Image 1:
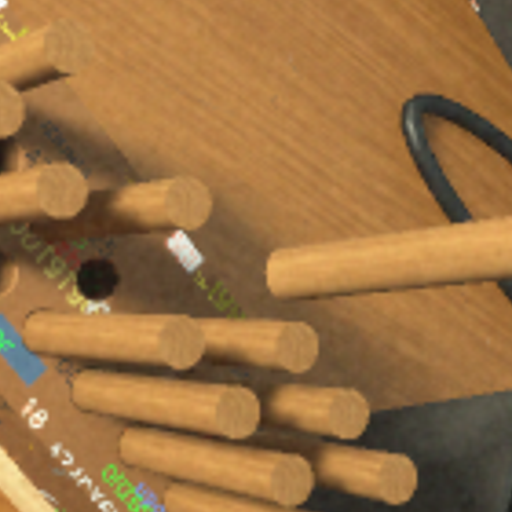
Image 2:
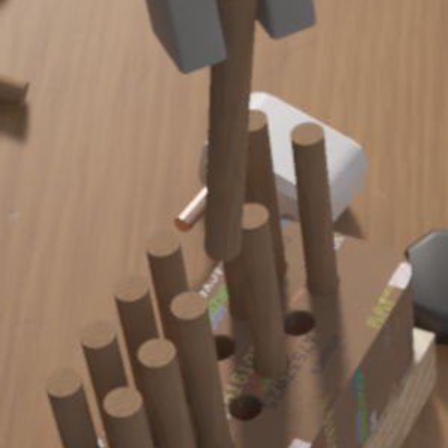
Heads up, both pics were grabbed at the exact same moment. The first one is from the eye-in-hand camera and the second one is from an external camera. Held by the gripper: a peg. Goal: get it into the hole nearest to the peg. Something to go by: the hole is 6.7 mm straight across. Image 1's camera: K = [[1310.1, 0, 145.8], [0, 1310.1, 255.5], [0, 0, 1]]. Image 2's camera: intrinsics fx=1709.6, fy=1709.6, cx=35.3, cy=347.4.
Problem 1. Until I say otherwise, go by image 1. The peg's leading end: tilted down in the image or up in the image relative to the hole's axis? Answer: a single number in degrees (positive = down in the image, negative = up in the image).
+4

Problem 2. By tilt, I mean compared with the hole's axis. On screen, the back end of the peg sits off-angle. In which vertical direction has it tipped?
Up

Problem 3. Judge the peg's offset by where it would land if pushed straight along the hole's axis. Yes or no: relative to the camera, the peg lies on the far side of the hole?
Yes

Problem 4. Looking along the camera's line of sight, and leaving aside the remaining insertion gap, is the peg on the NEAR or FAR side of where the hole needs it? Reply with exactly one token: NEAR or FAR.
FAR

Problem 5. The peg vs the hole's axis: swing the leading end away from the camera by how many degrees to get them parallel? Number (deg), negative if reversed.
+11

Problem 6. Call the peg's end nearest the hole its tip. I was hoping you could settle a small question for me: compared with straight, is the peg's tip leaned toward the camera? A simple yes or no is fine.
Yes

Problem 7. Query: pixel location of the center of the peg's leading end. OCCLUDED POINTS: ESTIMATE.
(285, 275)

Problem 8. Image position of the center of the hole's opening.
(98, 279)

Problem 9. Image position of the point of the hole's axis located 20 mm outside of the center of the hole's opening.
(161, 278)

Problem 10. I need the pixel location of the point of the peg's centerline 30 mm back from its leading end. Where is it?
(492, 249)

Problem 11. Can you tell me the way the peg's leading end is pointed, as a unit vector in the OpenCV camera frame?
[-0.63, 0.10, 0.77]

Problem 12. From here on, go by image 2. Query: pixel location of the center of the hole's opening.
(244, 406)

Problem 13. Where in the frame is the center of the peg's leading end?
(222, 246)

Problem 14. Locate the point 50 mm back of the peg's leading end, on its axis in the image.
(232, 50)

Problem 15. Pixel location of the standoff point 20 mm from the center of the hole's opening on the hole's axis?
(233, 338)

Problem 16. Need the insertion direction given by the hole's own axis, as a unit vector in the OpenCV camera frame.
[0.19, 0.66, 0.72]

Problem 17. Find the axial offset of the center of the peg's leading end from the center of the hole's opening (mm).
46.5 mm

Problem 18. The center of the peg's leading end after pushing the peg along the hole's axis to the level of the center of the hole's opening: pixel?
(249, 415)

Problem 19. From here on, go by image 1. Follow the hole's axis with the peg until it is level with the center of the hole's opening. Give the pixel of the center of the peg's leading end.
(112, 278)

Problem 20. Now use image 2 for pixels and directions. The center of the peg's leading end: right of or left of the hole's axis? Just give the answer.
Right

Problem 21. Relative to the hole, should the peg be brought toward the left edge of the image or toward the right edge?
It should be brought toward the left edge.

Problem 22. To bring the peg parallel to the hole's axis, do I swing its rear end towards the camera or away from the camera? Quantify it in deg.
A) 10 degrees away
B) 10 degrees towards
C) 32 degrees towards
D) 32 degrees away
A

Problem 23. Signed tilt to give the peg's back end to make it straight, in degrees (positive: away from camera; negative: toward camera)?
+10°
